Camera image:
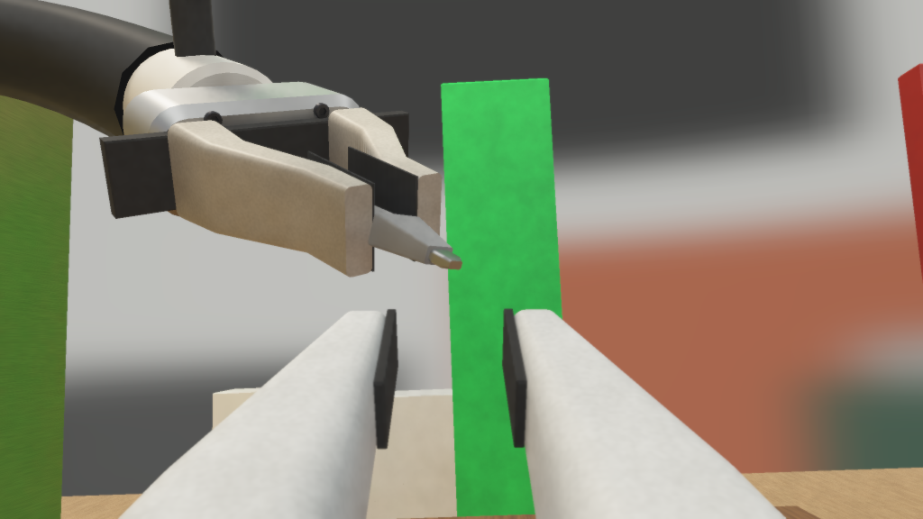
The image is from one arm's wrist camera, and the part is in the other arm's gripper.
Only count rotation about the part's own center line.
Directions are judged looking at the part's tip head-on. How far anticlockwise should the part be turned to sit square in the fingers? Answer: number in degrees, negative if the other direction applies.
+15
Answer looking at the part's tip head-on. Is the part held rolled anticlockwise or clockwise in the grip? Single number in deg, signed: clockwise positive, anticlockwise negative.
+15
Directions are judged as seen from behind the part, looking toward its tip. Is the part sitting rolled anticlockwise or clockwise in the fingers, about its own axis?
Anticlockwise
